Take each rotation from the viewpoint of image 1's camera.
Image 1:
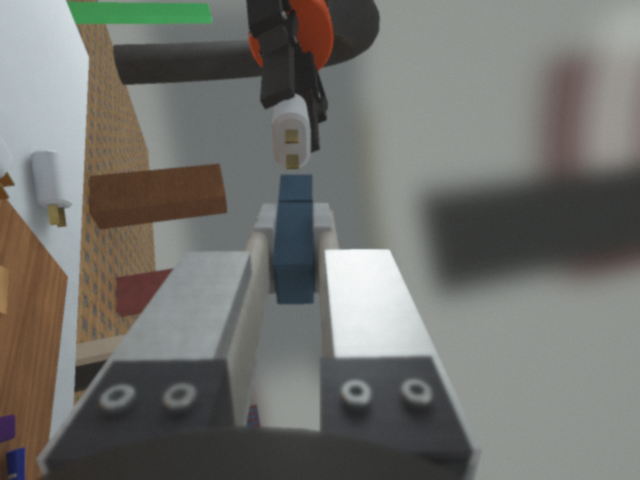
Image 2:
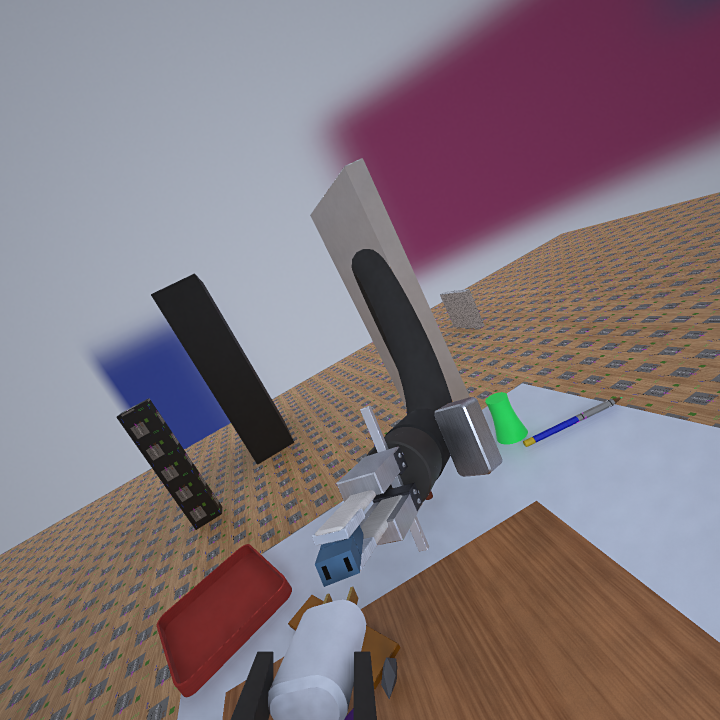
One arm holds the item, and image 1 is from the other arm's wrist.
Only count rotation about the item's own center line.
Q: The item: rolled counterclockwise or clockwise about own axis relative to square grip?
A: clockwise
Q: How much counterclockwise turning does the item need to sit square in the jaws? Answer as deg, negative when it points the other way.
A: 23.7
